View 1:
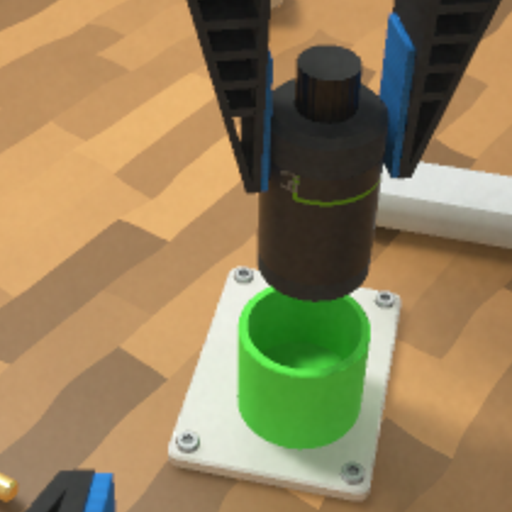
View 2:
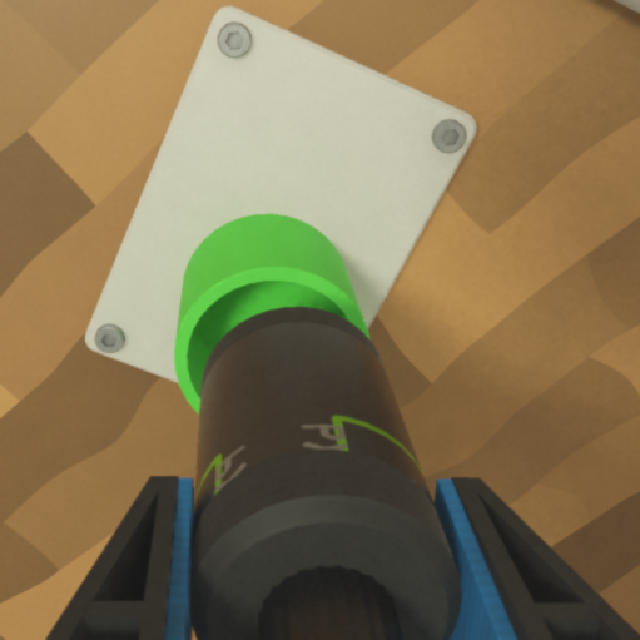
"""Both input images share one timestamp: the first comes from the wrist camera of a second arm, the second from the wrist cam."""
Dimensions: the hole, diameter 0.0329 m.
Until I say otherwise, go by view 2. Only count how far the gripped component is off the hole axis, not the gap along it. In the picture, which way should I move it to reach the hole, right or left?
left

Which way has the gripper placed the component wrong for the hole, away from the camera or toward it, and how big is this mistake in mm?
Toward the camera, 4.3 mm.

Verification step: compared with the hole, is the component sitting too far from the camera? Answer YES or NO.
NO
